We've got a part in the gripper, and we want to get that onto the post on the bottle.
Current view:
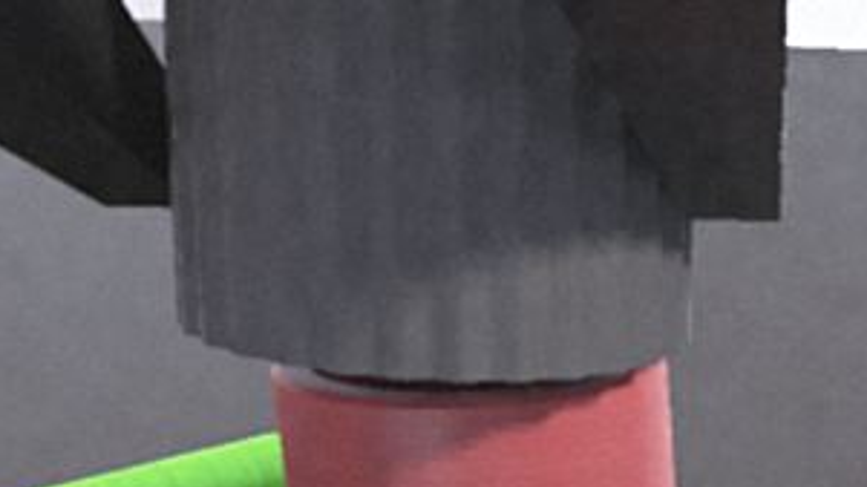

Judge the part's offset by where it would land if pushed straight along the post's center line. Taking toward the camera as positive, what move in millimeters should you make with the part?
-4.4 mm

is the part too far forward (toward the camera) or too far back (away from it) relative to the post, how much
too far forward, 4.4 mm

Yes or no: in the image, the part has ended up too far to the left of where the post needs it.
Yes

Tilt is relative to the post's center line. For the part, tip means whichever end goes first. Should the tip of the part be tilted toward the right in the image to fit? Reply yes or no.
yes
